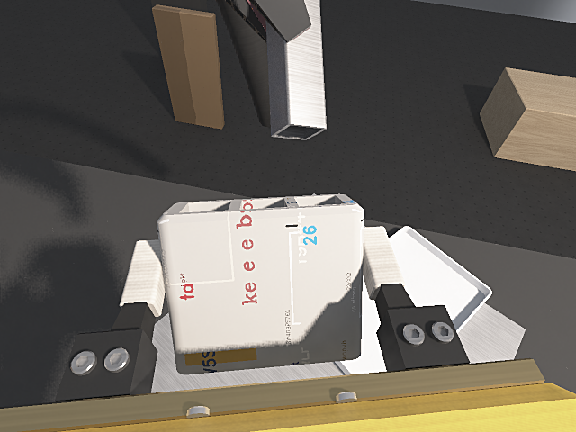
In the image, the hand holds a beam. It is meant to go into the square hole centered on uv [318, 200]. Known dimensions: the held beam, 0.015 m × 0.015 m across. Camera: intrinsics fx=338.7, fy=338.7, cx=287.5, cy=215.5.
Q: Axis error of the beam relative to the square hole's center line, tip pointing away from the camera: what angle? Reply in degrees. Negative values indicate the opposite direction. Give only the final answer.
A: -17

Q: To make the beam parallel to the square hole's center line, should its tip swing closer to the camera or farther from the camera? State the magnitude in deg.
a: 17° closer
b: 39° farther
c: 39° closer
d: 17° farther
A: d

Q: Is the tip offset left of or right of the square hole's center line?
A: left

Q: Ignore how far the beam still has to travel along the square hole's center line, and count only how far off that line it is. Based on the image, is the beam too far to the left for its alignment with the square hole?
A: Yes

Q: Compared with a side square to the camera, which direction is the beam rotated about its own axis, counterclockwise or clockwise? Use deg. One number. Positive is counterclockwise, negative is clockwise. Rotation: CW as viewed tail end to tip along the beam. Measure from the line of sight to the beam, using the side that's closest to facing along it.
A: +30

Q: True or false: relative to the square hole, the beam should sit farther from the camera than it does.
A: False

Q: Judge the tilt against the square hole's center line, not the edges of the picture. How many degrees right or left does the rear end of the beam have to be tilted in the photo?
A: 2° right.

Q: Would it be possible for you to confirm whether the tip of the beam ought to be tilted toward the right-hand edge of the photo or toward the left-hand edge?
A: It ought to be tilted toward the left-hand edge.

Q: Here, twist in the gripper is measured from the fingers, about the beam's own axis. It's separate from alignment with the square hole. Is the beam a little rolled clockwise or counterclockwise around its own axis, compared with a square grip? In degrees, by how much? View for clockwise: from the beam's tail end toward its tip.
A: counterclockwise, 23°

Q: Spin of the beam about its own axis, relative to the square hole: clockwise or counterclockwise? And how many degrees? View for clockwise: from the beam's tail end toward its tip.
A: counterclockwise, 23°

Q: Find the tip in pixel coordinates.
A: (298, 132)

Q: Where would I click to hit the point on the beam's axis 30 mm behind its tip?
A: (294, 49)

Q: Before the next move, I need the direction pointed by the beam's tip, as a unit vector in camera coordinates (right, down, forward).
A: [0.05, 1.00, -0.05]

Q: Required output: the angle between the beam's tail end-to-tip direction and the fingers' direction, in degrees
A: 37°

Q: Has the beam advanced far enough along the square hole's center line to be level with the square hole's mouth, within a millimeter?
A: no

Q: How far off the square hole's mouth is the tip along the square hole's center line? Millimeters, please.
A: 23.1 mm

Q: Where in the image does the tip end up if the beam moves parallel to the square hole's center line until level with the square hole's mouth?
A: (300, 197)

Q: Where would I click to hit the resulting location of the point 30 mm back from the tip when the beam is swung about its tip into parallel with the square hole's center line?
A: (295, 39)

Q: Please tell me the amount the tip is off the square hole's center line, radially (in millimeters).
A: 9.3 mm
